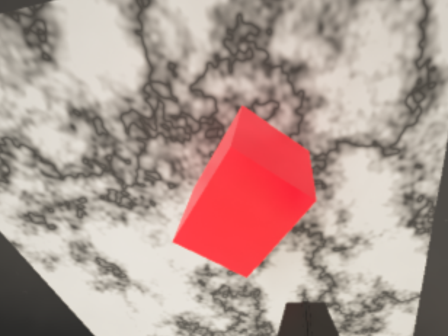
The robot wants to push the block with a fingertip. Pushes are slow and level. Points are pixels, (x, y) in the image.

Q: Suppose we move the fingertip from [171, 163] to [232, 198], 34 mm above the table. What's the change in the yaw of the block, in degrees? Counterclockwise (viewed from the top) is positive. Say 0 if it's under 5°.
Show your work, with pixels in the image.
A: In the image, it goes mostly right.
The center of mass is at [244, 193]. Projected to the push's height, it's at [243, 203].
The push's line passes through the center of mass.
Pushing right, through the center of mass, slides it with almost no turn.
Answer: 0
